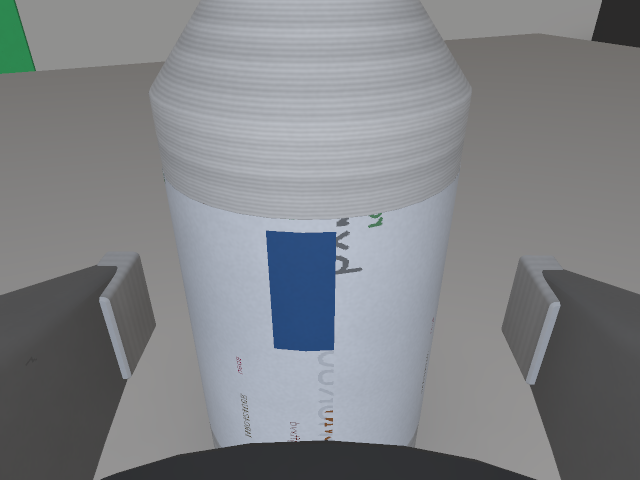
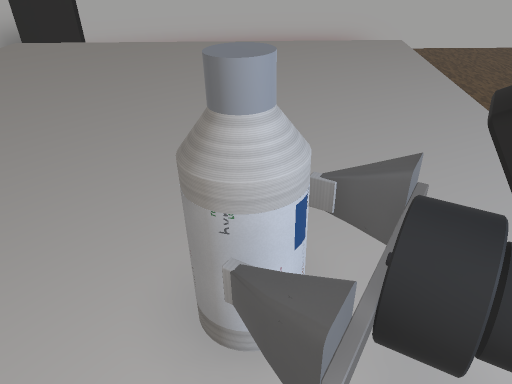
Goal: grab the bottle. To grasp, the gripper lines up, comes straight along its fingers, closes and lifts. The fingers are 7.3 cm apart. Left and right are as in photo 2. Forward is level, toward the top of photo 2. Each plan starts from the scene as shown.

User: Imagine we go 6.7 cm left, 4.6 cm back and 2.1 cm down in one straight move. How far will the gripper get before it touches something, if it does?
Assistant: About 1.5 cm

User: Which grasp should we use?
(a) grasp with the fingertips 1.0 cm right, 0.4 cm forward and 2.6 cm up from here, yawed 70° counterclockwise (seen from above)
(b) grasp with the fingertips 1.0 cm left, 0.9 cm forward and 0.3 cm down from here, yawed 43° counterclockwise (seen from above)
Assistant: (b)

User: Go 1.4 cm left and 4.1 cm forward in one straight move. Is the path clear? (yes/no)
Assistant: no

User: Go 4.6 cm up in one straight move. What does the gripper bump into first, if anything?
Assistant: Nothing

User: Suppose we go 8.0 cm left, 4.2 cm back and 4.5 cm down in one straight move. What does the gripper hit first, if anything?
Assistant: The bottle
